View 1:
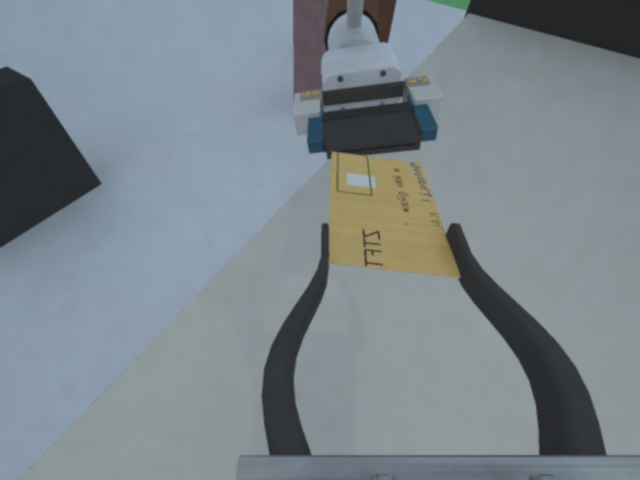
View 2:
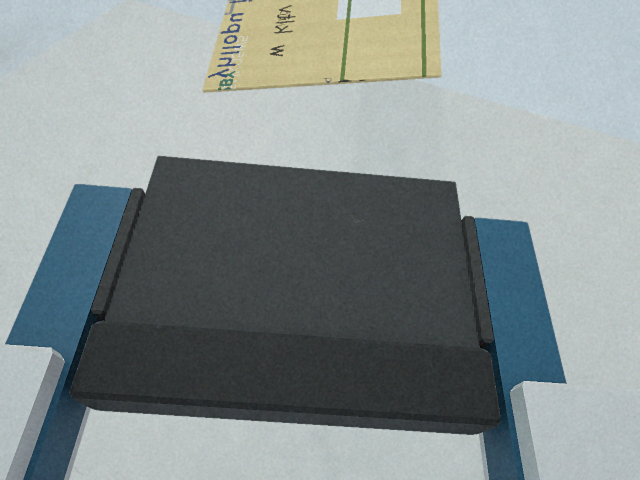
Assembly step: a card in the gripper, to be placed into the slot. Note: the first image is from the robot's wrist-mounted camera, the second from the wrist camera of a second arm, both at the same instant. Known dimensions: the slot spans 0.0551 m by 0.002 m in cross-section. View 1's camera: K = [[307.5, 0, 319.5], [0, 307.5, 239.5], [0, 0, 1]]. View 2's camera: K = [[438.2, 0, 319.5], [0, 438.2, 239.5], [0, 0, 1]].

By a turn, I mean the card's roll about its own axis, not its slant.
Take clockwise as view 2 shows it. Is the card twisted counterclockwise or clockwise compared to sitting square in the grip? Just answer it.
Counterclockwise

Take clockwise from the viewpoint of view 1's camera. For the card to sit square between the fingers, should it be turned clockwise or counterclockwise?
Counterclockwise

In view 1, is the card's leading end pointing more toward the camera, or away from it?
Away

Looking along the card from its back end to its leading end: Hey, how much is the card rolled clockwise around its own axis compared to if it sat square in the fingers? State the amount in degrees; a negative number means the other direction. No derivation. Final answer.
+7

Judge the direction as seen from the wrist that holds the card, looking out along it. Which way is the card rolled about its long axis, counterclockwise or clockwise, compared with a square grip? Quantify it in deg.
7° clockwise
